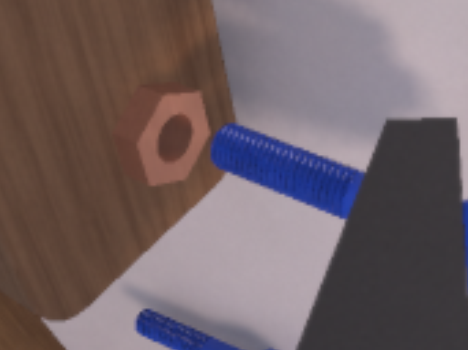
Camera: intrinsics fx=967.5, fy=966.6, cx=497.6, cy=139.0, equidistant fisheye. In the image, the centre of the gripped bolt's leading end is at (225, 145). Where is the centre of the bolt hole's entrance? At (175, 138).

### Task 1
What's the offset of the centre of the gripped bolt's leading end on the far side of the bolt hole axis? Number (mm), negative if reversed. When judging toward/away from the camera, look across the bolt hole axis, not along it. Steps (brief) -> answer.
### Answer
Leading end at (225, 145), bolt hole at (175, 138)
Gap along the axis ≈ 9.5 mm
Pushed straight in, it lands at (171, 122)
Its miss has a component of 9.3 px towards the camera
Scale that way ≈ 4.88 px/mm
Offset = 9.3 / 4.88 = 1.9 mm
Answer: -1.9
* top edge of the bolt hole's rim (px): (184, 114)
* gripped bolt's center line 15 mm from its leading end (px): (321, 182)
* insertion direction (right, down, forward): [-0.88, -0.30, 0.37]
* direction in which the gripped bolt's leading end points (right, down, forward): [-0.88, -0.28, 0.39]
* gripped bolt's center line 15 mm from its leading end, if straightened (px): (322, 184)
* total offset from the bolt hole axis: 2.5 mm
